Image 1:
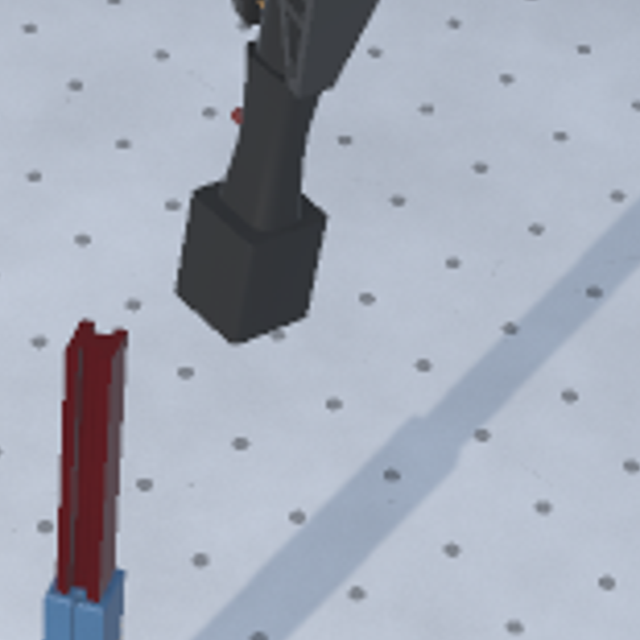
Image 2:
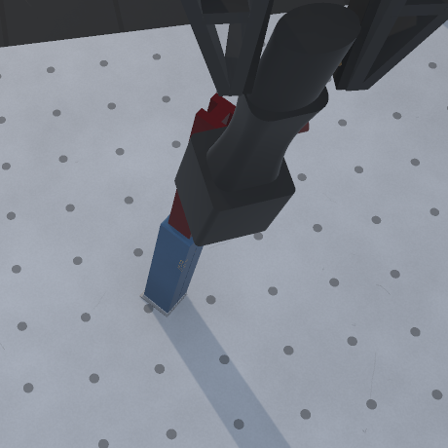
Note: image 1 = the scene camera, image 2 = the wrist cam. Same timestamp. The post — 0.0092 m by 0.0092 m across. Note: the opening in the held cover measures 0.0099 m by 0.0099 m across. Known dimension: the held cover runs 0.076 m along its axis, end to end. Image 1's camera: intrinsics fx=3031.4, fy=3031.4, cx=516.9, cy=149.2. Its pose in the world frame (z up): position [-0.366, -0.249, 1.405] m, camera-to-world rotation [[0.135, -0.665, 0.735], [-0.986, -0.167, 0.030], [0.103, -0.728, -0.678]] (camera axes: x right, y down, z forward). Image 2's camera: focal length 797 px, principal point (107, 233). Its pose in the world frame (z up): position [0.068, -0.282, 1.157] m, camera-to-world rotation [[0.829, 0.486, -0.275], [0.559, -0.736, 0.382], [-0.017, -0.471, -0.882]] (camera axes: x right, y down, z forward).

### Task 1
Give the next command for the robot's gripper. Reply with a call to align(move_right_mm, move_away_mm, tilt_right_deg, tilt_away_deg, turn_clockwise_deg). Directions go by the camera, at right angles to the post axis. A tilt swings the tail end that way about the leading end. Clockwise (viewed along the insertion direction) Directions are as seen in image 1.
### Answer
align(-26.6, -9.9, -5, -4, -34)
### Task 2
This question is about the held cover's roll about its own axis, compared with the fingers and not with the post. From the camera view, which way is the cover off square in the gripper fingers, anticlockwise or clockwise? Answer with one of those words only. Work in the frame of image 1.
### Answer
anticlockwise
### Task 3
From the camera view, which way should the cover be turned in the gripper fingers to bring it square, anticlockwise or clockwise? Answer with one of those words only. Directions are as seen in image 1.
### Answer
clockwise
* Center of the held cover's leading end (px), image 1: (240, 305)
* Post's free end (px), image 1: (96, 339)
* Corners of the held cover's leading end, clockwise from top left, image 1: (171, 292), (248, 263), (310, 317), (232, 348)
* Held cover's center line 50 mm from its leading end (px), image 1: (281, 90)
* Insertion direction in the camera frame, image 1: [-0.12, 0.78, 0.62]
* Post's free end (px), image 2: (219, 112)
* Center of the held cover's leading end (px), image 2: (220, 203)
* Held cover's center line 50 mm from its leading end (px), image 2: (274, 107)
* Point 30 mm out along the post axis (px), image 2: (241, 39)
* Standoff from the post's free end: 2.1 mm
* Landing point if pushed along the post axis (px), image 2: (218, 207)
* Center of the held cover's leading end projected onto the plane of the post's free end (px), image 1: (240, 313)
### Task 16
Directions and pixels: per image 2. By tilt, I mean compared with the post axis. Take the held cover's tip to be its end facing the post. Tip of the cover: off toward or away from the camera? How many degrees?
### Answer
Away, 5°
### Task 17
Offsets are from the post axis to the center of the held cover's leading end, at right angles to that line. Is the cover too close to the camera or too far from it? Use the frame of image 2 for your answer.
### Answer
Too close
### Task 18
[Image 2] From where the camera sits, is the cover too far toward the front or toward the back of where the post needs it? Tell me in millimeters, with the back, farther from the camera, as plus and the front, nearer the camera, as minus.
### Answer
-27.4 mm
